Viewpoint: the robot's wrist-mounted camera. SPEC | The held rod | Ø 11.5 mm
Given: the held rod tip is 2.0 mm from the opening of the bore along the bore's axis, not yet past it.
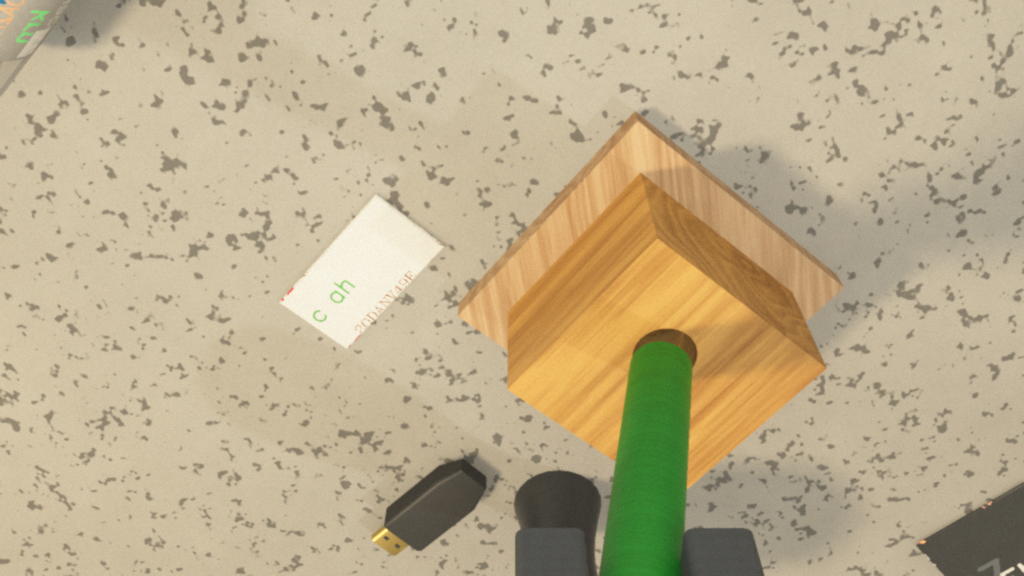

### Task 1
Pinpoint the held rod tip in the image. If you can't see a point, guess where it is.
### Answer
[661, 364]
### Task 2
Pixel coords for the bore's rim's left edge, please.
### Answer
[632, 362]
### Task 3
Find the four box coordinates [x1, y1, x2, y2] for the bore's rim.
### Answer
[632, 328, 697, 382]
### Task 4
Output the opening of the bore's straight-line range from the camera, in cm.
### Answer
20.2 cm
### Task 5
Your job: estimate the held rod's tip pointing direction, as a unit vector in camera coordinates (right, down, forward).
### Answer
[0.17, -0.45, 0.87]
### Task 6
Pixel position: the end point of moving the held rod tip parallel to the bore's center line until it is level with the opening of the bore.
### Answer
[660, 358]
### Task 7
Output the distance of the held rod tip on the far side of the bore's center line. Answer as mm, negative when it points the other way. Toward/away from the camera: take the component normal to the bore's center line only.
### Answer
0
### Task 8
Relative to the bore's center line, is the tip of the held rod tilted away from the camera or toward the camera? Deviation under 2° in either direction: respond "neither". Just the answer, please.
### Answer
away
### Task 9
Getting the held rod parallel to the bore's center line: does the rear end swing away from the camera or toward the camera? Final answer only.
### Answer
away
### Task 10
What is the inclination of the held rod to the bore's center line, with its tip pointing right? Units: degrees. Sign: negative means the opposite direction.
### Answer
9
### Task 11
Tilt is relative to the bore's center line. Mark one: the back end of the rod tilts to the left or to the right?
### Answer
left
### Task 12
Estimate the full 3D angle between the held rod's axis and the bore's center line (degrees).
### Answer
10°
